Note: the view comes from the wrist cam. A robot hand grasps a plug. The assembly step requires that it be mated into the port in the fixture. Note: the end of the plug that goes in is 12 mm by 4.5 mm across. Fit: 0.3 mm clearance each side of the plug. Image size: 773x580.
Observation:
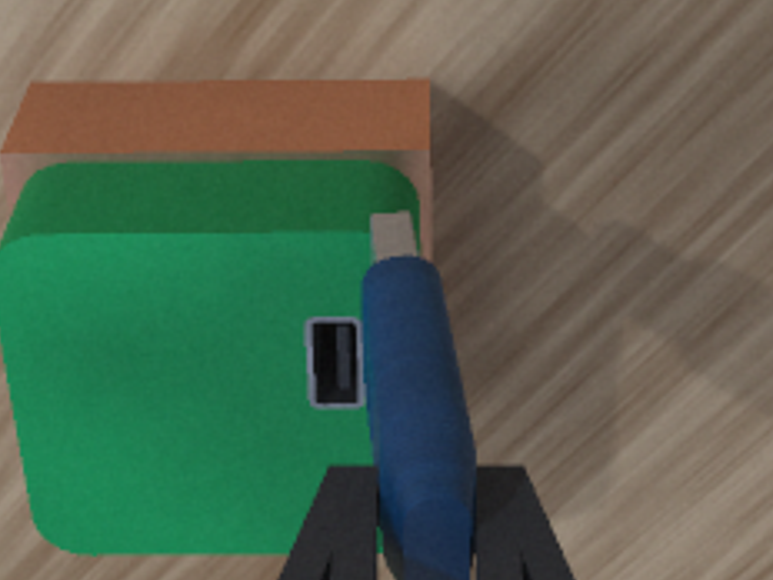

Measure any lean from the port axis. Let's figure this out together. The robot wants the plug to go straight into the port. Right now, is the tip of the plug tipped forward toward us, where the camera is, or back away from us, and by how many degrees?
Back away from us, 5 degrees.
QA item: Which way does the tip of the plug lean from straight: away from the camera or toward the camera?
The tip leans 5° away from the camera.
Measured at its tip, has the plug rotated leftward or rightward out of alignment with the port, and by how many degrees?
Leftward, 6°
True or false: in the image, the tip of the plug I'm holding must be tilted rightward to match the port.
True
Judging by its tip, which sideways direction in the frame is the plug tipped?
Left
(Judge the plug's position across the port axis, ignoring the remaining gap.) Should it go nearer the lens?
No
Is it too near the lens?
Yes
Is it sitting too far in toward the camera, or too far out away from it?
Too far in toward the camera
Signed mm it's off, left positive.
-5.6 mm
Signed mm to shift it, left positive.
5.6 mm
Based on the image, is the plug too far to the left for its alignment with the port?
No
